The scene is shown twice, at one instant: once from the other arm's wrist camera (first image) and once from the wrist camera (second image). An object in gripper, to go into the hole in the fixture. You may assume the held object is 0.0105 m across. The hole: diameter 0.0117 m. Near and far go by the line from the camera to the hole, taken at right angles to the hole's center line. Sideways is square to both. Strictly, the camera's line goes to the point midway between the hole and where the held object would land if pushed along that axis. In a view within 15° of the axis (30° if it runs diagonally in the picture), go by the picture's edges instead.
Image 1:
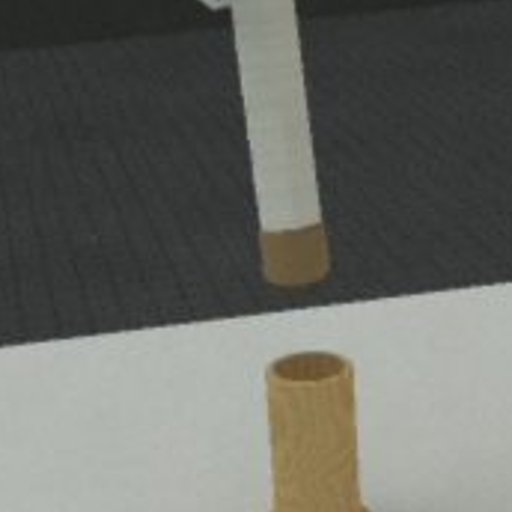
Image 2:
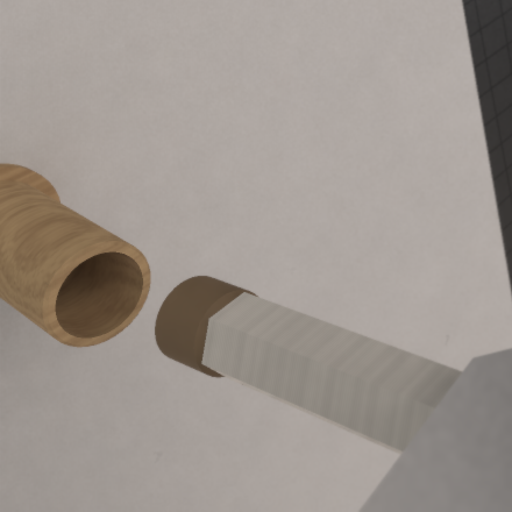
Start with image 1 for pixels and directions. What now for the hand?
Swing the object's tail end 4° to the right and 5° toward the viewer, pivoting on its leading end. Move the object 0.9 mm to the right and 3.6 mm toward the viewer. Then push it straight in.
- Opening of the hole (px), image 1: (308, 366)
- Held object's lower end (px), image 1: (297, 277)
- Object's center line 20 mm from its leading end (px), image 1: (282, 156)
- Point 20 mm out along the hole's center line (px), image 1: (302, 250)
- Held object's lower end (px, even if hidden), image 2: (187, 315)
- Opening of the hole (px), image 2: (100, 295)
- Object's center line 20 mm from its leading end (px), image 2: (301, 361)
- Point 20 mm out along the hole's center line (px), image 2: (189, 354)
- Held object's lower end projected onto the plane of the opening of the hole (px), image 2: (125, 277)
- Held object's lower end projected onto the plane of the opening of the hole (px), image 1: (302, 358)
